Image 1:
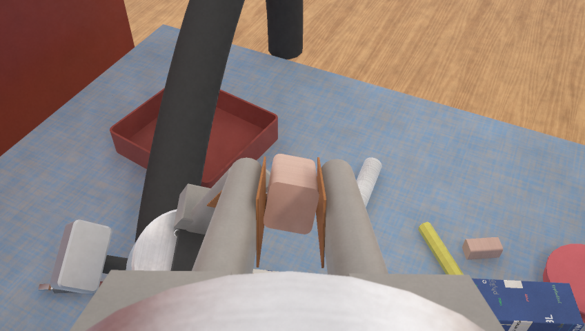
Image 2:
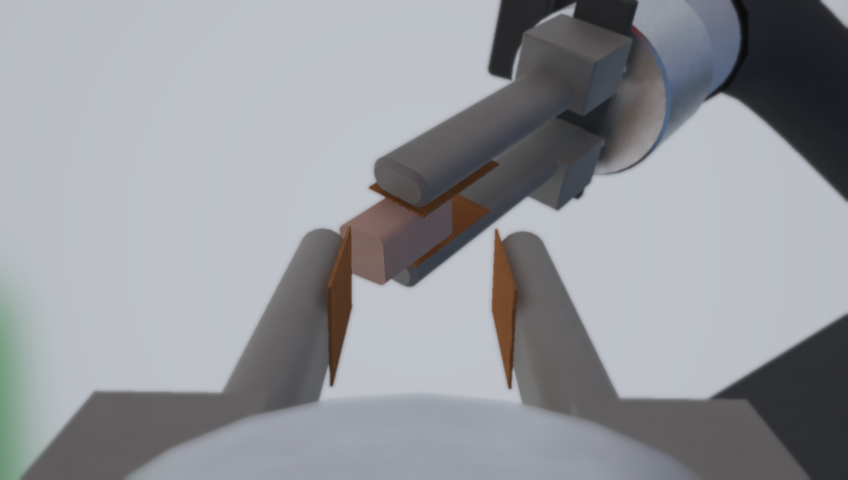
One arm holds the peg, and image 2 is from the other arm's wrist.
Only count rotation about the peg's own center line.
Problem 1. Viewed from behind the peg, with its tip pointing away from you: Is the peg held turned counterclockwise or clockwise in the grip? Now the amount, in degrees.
clockwise, 10 degrees
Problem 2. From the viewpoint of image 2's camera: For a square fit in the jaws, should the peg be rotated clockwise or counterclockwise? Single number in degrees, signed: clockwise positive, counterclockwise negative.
10
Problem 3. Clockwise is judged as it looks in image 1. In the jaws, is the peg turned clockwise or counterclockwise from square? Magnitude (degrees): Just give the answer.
clockwise, 10 degrees
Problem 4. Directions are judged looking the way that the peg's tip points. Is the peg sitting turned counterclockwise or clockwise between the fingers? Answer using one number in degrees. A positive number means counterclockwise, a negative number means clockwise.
-10
